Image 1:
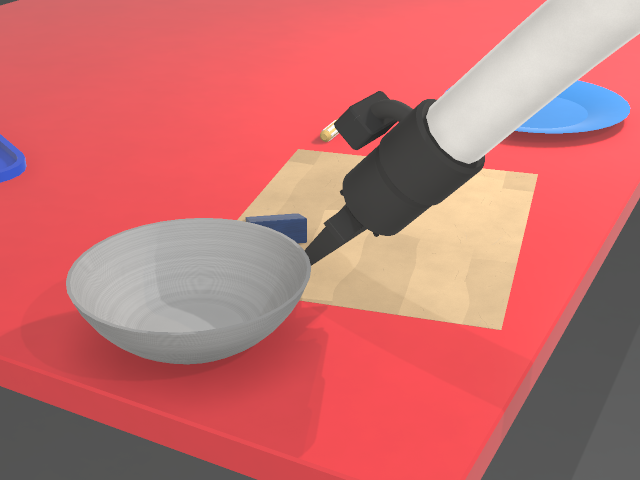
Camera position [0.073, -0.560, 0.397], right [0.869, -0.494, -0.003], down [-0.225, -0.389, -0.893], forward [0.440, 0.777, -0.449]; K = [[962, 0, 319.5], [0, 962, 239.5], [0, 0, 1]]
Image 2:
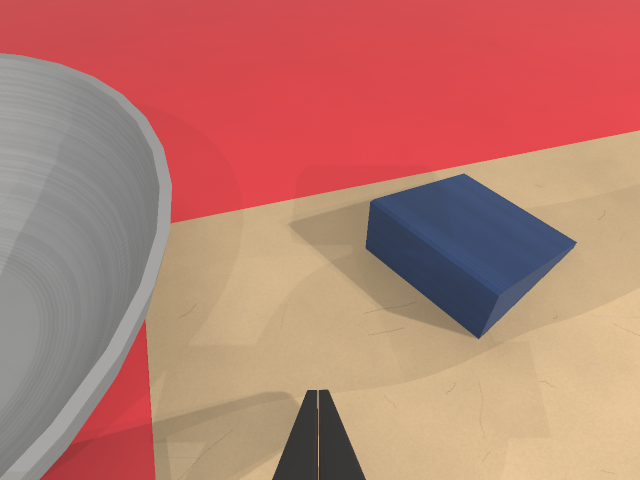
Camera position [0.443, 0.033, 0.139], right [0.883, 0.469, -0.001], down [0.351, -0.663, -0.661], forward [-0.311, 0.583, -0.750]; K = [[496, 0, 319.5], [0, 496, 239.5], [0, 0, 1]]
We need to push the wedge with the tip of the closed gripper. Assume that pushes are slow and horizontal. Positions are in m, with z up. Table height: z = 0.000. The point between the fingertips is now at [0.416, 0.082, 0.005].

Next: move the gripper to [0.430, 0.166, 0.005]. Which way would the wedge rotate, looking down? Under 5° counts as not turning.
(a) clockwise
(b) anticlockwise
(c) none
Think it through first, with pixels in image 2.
The push goes from [318, 407] to [458, 228].
In image 2, it goes mostly up.
The center of mass is at [461, 243]. Projected to the push's height, it's at [460, 248].
The push's line passes left of the center of mass.
Pushing up, left of the center of mass, turns it clockwise.
Answer: a

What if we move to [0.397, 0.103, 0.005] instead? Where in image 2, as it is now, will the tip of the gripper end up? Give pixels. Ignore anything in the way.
[297, 321]
